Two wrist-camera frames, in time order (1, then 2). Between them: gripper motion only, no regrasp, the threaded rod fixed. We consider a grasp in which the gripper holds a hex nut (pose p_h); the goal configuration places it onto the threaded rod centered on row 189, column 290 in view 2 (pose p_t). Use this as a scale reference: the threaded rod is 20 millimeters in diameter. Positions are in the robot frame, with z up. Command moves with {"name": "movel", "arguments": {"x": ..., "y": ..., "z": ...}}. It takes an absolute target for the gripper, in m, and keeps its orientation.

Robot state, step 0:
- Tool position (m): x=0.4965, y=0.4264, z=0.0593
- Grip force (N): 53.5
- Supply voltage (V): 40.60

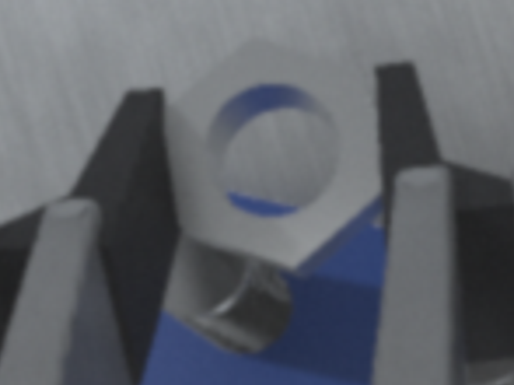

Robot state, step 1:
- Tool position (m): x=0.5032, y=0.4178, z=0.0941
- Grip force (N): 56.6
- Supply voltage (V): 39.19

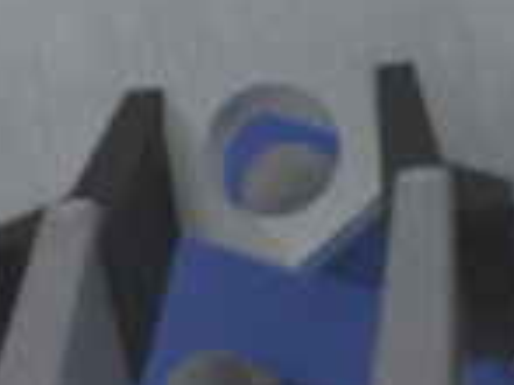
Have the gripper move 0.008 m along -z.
{"name": "movel", "arguments": {"x": 0.5032, "y": 0.4178, "z": 0.0861}}
